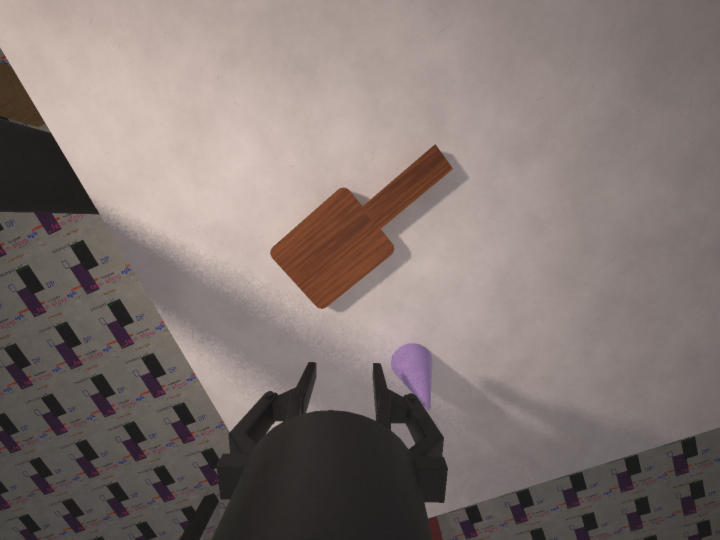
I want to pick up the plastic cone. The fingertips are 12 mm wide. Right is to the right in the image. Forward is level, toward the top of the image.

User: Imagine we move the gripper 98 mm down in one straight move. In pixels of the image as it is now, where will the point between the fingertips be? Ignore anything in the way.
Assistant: (350, 318)

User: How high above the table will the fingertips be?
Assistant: -19 mm

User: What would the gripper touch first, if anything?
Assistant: The table
